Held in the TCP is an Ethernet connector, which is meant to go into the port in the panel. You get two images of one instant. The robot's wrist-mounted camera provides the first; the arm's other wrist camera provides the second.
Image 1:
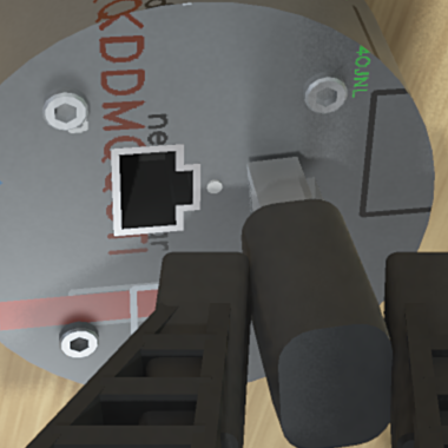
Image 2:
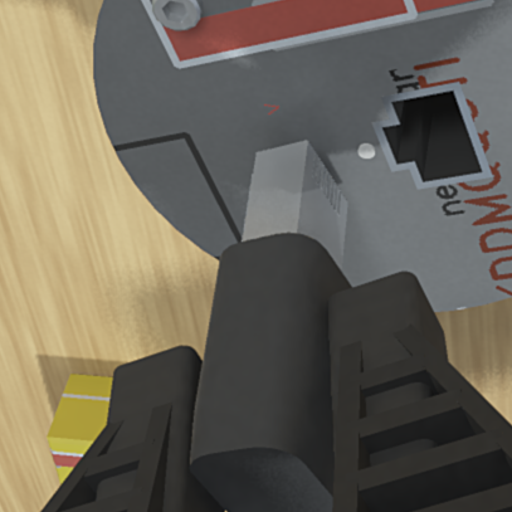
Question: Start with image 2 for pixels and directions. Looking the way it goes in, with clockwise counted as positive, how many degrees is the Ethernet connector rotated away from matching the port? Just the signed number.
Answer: -4
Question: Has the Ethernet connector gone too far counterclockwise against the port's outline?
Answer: Yes
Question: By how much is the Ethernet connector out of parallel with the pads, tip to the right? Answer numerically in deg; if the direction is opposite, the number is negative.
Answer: 11
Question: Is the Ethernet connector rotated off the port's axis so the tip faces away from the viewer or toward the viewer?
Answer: toward
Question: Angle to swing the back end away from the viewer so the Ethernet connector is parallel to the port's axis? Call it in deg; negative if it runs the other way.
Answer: -8
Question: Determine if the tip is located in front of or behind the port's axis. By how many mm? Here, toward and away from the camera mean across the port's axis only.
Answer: 7 mm behind
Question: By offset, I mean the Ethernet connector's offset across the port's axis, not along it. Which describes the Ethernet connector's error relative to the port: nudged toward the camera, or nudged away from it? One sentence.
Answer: It's nudged away from the camera.
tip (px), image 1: [273, 197]
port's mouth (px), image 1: [148, 190]
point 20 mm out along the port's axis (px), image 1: [163, 293]
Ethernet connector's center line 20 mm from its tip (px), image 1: [300, 279]
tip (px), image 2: [303, 175]
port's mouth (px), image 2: [437, 137]
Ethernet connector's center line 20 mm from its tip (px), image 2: [286, 314]
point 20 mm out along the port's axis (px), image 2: [420, 256]
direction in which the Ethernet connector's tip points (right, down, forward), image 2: [0.10, -0.75, 0.66]
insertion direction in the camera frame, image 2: [0.17, -0.64, 0.75]
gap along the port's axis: 3 mm
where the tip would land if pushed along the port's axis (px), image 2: [307, 158]
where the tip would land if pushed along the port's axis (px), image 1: [269, 183]
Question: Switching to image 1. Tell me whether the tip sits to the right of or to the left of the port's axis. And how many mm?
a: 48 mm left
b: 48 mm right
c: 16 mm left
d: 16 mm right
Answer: d
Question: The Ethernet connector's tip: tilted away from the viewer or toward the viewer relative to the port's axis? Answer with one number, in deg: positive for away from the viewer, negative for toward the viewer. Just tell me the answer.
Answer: 9
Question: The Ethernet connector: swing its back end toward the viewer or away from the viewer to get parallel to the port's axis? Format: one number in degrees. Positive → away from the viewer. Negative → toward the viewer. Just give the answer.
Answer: 9
